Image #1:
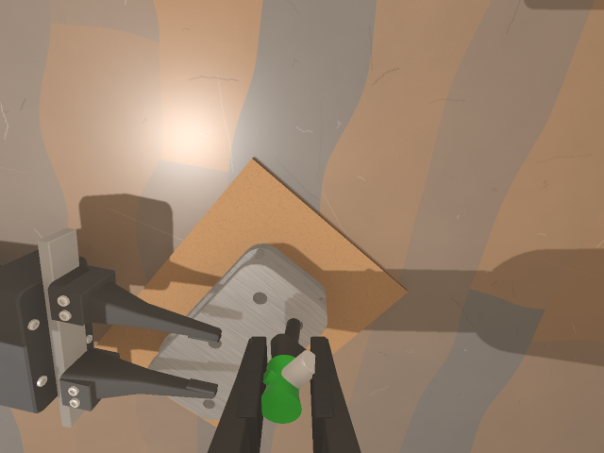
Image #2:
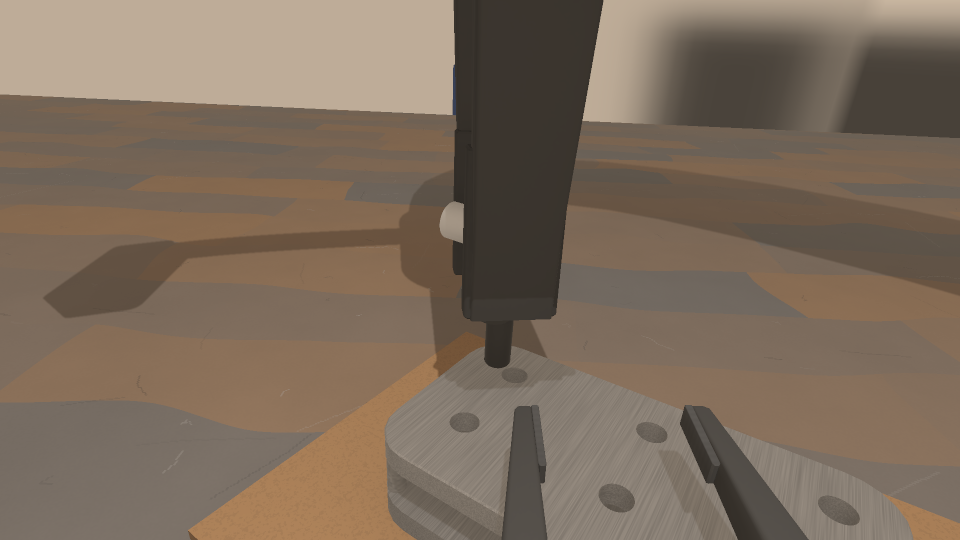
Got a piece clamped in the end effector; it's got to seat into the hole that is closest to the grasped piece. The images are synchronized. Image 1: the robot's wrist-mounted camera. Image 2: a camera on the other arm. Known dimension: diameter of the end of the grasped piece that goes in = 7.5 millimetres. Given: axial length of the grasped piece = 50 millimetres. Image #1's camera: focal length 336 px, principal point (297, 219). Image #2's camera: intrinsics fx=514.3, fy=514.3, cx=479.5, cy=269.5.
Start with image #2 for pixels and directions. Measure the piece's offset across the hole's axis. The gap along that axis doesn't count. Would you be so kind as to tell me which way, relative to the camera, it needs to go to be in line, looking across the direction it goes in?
Away from the camera

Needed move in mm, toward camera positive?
-2 mm

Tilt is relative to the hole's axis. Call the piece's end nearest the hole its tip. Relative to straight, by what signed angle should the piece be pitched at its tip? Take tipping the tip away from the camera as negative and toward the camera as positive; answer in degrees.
+3.5°

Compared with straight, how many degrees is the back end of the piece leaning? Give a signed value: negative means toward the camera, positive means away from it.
-3.5°

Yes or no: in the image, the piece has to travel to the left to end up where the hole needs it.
No
